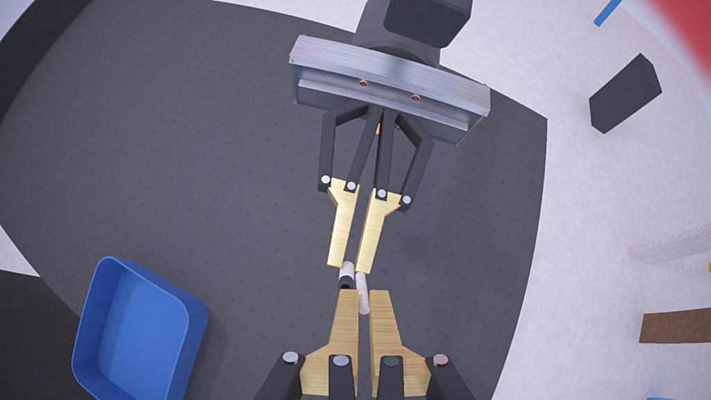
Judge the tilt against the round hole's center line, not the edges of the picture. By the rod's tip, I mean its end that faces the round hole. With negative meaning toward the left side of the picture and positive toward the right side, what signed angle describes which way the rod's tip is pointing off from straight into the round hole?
-3°
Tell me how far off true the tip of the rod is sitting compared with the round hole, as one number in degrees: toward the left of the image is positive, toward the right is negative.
3°
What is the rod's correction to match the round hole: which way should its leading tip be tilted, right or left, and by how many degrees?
Right, 3 degrees
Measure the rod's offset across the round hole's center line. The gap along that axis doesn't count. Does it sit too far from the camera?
No.
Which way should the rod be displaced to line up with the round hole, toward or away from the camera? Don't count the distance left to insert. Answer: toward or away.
away
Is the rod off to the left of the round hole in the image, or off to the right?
It's off to the right.
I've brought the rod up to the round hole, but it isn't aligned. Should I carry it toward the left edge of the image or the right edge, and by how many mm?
The left edge, 7.1 mm
